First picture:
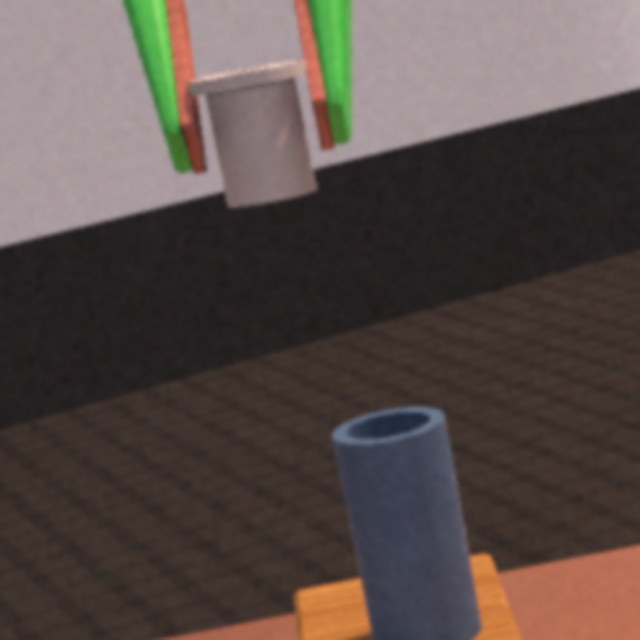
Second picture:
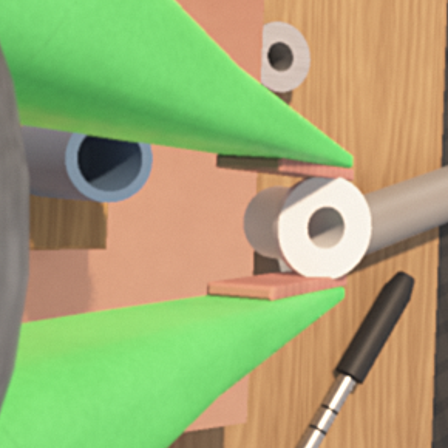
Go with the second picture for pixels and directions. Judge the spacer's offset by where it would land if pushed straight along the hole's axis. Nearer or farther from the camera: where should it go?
nearer
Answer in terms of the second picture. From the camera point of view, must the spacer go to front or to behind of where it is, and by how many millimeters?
To front, 14.4 mm
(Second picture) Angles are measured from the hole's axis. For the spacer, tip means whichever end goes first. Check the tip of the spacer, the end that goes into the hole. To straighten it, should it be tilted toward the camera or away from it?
Toward the camera
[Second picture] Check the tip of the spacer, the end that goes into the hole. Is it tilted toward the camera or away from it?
Away from it
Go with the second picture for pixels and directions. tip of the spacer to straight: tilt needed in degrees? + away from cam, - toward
-4.7°
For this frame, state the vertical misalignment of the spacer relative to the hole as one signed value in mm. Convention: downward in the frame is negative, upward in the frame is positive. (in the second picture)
-10.3 mm
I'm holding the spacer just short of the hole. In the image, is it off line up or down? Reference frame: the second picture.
down
